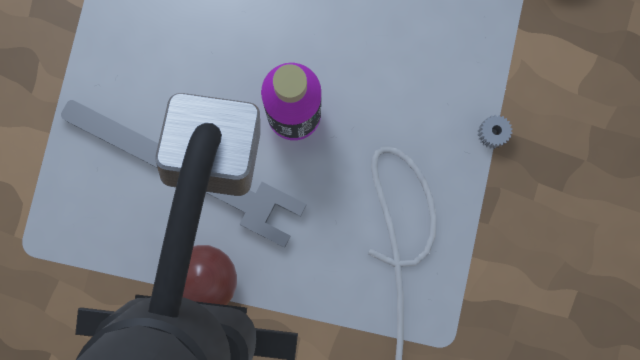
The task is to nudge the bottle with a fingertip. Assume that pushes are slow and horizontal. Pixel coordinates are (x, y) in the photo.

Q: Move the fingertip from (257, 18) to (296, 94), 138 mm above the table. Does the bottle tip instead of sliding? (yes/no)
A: yes
